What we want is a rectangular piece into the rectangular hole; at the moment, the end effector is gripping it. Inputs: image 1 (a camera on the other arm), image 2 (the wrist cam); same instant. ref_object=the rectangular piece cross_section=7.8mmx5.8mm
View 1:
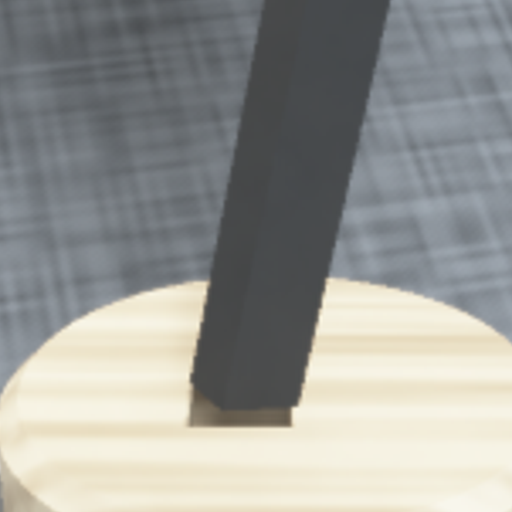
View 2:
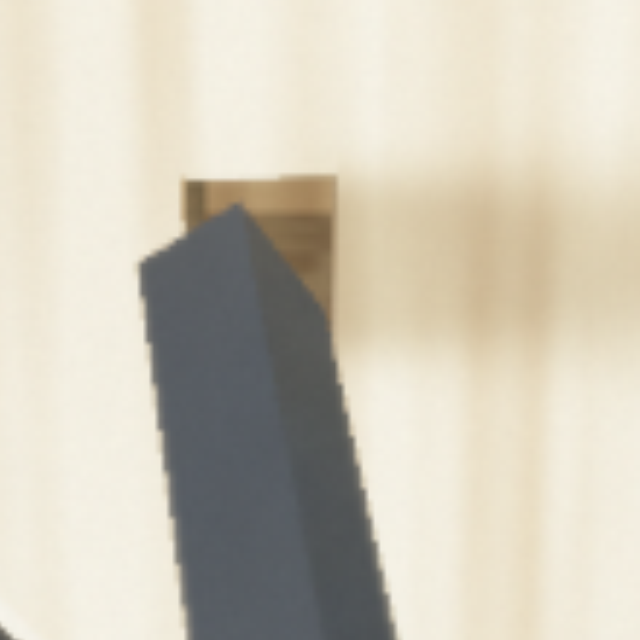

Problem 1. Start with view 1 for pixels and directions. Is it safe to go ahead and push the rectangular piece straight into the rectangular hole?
Not yet. Swing the rectangular piece's rear end 11° left and 7° to the near side, pivoting on its tip. Turn it 32° clockwise, as seen from its rear end. Shift the rectangular piece 1.3 mm to the far side. Then slide it straight in.
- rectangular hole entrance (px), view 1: [240, 405]
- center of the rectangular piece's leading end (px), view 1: [243, 395]
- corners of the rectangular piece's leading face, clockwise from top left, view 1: [188, 383], [263, 380], [298, 407], [222, 411]
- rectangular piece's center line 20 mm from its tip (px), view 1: [291, 171]
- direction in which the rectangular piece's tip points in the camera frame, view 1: [-0.20, 0.92, 0.34]
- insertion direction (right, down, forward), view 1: [-0.01, 0.88, 0.47]
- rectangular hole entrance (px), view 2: [259, 267]
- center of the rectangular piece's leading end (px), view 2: [232, 287]
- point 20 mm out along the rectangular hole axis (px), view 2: [246, 449]
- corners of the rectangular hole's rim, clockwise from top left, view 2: [185, 181], [331, 180], [331, 351], [190, 351]
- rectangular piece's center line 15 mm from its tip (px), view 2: [266, 479]
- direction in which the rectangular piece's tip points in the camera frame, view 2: [-0.10, -0.60, 0.79]
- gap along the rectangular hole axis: 1.7 mm
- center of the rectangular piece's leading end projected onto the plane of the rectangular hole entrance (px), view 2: [233, 273]
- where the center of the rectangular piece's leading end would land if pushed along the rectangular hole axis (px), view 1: [243, 412]
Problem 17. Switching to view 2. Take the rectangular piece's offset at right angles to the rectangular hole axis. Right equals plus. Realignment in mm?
1.2 mm
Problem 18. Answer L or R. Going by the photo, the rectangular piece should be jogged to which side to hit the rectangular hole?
R
